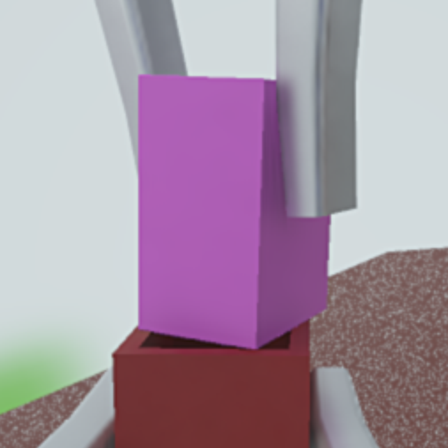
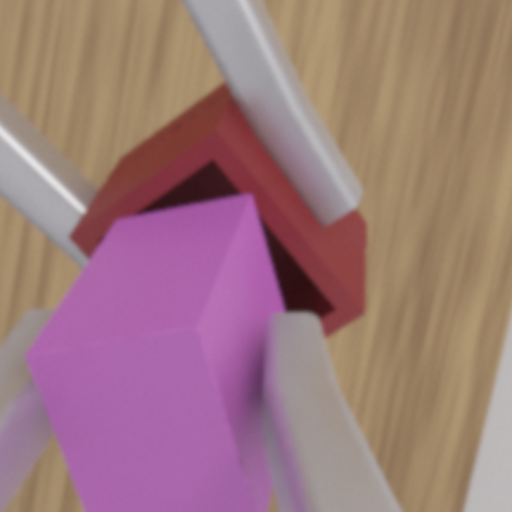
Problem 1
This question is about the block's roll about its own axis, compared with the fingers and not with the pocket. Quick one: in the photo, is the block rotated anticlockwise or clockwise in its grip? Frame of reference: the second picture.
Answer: It's rotated anticlockwise in its grip.
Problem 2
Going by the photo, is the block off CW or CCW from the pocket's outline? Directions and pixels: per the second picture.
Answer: It's off 23° CW.
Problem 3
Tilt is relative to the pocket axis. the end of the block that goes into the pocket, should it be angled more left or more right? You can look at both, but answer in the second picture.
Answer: left
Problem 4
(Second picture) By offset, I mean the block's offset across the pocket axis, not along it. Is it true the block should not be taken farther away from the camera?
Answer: Yes
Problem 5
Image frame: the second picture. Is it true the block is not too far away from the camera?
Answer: No
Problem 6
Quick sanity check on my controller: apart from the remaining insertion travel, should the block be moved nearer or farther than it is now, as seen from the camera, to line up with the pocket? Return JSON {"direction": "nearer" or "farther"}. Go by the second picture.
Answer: {"direction": "nearer"}
